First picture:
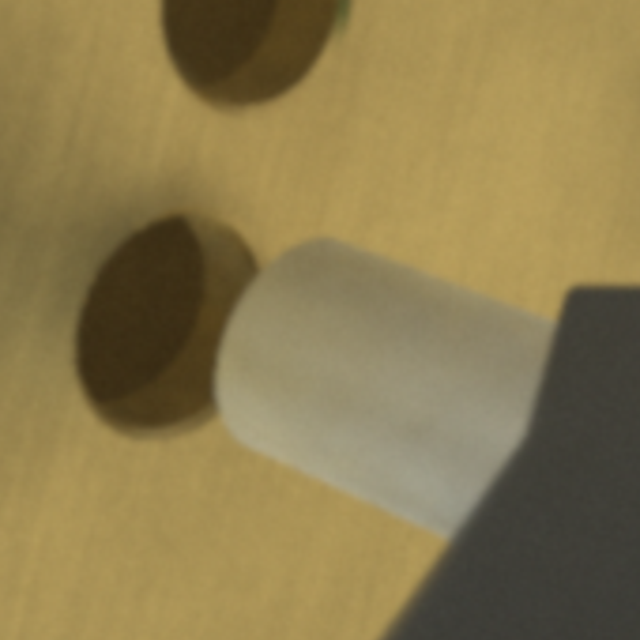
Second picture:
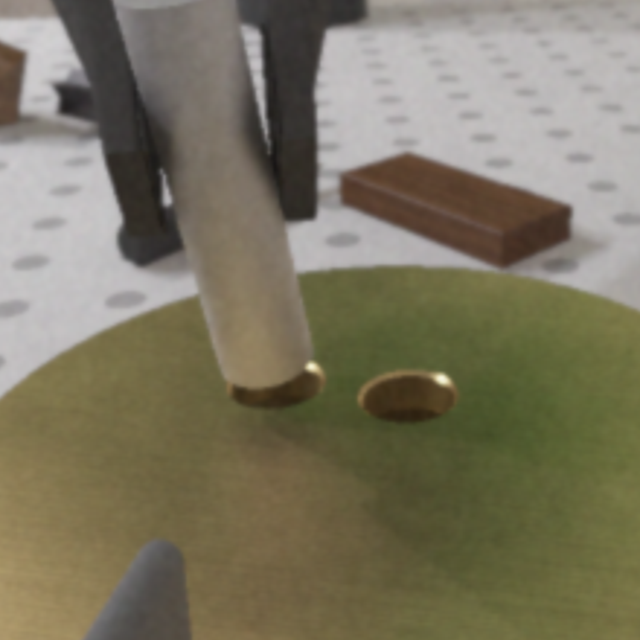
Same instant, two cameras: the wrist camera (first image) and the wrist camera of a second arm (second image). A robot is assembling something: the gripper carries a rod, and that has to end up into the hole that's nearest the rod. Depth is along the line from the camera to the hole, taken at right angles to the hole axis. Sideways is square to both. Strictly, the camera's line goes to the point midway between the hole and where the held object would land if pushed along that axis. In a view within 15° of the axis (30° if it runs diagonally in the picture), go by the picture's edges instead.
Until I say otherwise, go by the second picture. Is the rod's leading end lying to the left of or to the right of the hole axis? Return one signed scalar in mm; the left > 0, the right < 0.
1

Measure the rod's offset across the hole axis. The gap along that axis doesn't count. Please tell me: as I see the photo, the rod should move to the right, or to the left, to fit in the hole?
To the right
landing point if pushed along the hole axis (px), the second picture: [271, 396]
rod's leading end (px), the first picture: [298, 343]
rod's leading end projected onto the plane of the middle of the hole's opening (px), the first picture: [231, 317]

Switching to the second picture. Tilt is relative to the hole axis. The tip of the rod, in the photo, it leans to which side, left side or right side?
right

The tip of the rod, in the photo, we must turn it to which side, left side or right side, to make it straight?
left
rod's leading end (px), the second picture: [267, 358]
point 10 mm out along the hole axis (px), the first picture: [269, 359]
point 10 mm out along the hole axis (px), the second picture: [270, 333]
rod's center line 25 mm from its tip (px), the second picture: [234, 231]

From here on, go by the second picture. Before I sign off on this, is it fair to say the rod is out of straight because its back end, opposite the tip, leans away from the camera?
No

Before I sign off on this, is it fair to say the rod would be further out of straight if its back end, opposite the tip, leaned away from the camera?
No
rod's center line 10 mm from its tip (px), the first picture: [406, 388]
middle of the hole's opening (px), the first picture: [180, 323]
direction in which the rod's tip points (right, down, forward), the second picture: [0.09, 0.80, 0.59]
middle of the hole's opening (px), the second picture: [276, 383]

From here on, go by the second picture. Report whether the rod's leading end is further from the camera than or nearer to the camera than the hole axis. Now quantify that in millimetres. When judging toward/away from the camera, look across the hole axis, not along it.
nearer, 4 mm

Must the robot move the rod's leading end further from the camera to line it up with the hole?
yes
